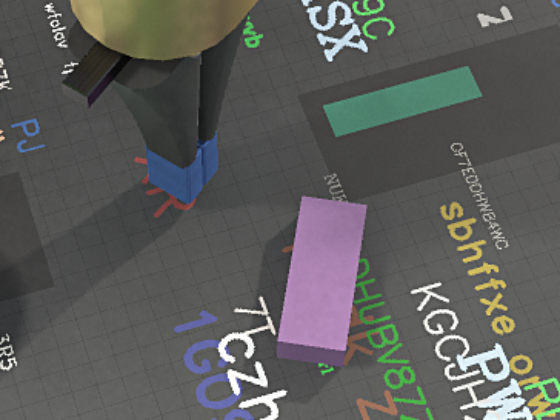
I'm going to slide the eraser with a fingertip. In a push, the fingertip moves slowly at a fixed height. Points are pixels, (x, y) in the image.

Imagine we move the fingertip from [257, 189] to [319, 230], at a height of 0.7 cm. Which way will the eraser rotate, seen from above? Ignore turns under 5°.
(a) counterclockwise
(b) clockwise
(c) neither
b
